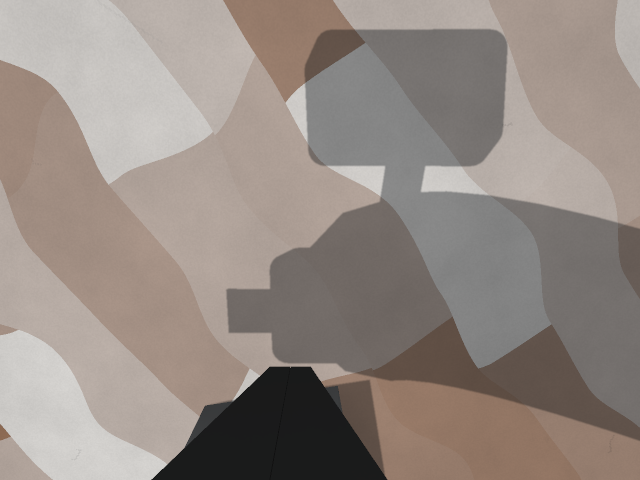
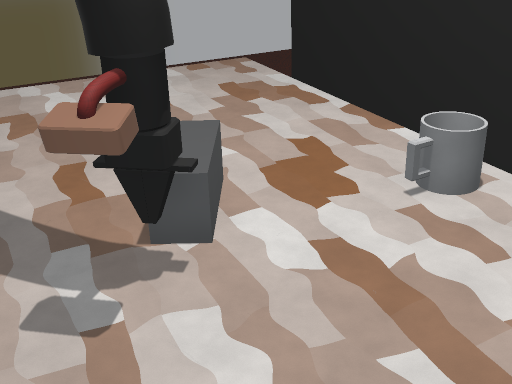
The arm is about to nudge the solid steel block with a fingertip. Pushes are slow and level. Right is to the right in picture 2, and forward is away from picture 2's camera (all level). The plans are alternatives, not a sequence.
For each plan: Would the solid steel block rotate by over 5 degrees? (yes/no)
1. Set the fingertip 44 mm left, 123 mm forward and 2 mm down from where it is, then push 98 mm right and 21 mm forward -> yes
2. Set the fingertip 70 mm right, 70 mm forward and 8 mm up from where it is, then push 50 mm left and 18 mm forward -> yes
